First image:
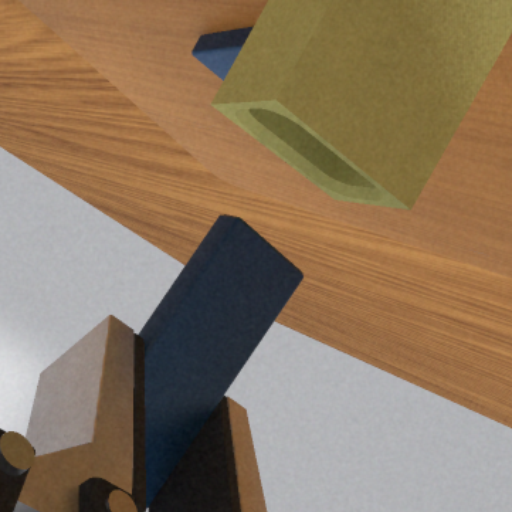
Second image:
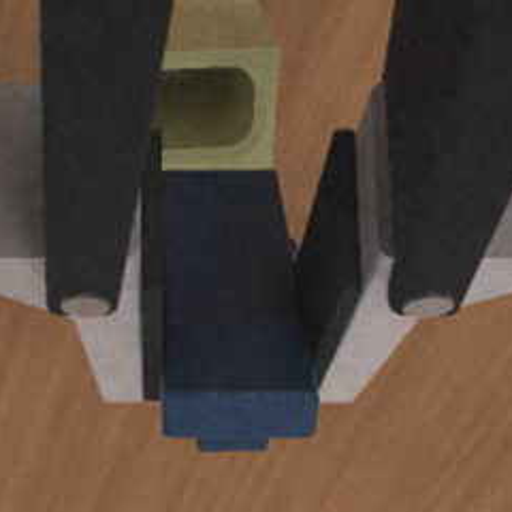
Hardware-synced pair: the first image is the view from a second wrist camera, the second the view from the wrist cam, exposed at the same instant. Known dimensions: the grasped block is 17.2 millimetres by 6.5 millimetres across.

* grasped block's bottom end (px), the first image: (264, 243)
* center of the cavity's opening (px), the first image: (309, 156)
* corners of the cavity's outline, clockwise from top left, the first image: (234, 115), (279, 113), (384, 197), (334, 192)
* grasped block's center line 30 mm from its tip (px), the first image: (162, 393)
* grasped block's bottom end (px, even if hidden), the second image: (218, 188)
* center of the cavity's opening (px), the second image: (180, 114)
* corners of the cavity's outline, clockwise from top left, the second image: (103, 75), (258, 69), (253, 150), (105, 157)
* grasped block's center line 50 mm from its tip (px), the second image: (237, 393)
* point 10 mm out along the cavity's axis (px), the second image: (188, 142)
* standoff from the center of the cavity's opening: 14 mm
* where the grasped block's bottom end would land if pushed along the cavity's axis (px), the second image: (204, 146)
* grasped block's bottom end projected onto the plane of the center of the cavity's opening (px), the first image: (306, 168)

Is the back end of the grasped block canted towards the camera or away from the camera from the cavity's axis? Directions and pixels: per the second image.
towards

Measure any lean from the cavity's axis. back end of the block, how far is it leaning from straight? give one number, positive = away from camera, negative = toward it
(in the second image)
-2.2°

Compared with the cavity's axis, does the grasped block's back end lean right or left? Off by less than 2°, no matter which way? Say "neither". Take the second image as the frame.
left

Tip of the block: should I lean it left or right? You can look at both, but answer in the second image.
Left.

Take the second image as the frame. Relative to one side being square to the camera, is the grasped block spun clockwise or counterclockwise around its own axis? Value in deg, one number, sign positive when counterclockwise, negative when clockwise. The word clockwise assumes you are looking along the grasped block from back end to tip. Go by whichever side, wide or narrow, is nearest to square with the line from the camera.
-7.4

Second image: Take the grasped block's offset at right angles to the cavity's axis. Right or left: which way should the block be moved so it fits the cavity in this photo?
left

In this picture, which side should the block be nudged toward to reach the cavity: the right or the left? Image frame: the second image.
It should be nudged toward the left.

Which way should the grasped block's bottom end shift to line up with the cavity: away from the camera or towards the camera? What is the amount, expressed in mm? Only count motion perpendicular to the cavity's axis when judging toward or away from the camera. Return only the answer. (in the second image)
towards, 6 mm

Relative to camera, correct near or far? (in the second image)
Near

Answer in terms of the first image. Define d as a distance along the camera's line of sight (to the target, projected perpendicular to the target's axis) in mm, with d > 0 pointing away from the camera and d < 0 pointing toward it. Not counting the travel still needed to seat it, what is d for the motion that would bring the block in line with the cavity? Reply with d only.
-7

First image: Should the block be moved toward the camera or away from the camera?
toward the camera
